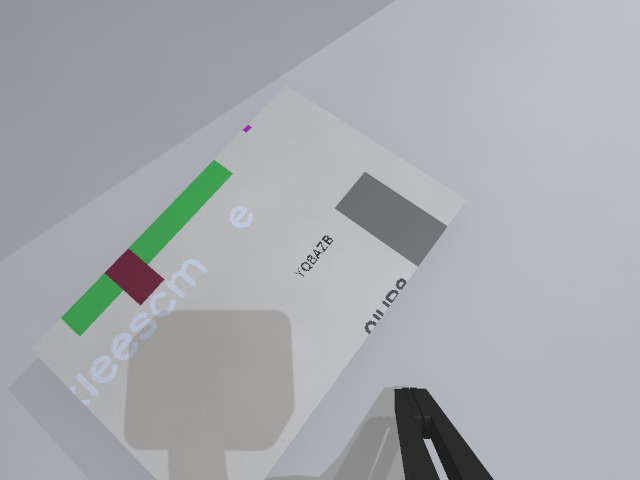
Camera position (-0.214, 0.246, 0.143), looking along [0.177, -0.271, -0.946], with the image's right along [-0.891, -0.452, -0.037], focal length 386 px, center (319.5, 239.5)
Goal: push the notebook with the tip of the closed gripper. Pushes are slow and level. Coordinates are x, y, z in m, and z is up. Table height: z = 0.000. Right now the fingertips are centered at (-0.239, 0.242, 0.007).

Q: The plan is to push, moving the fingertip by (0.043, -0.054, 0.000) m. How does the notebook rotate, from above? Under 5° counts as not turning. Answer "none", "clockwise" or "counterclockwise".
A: counterclockwise

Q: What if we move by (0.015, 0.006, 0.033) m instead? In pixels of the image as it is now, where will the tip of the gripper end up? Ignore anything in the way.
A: (367, 399)

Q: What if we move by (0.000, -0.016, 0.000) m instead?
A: (427, 352)
